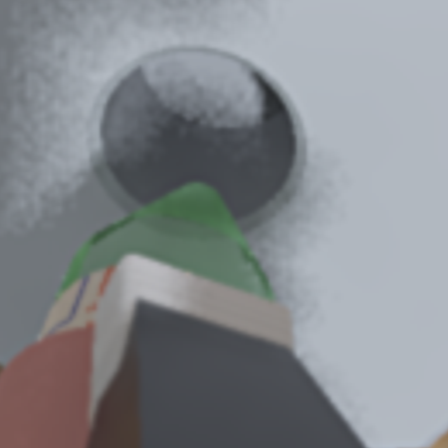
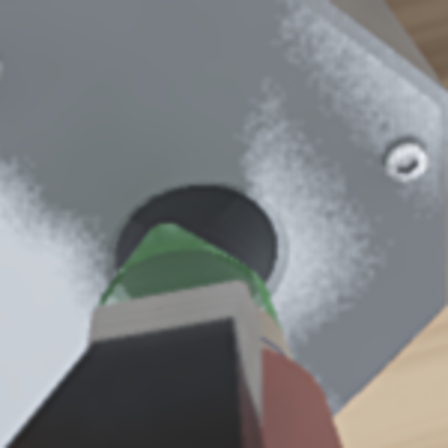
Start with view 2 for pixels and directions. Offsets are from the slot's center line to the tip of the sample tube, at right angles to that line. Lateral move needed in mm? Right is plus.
3.1 mm
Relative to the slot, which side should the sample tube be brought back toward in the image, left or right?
Right
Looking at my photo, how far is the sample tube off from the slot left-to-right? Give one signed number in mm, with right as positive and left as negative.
-3.1 mm
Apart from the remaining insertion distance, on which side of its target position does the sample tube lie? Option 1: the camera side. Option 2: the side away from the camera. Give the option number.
1
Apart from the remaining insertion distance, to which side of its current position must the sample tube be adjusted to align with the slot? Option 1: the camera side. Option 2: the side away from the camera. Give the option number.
2
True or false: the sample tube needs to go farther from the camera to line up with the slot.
True
